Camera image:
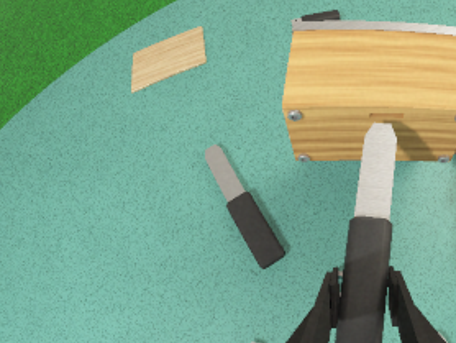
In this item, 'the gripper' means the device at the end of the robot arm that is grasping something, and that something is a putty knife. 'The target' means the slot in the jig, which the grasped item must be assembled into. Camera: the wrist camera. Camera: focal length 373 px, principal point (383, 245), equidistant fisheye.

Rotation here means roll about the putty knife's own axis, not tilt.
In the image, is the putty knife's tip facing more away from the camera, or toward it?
Away
